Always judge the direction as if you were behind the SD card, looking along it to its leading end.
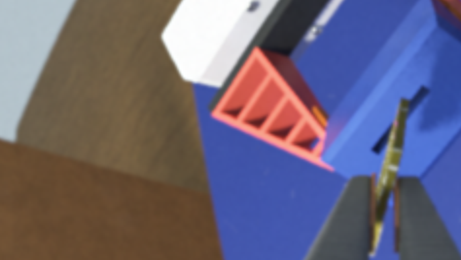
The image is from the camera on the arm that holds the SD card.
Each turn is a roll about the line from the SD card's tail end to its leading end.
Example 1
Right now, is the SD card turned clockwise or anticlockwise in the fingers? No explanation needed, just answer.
clockwise

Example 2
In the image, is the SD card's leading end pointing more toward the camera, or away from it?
away

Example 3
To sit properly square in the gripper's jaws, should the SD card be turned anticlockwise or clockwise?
anticlockwise
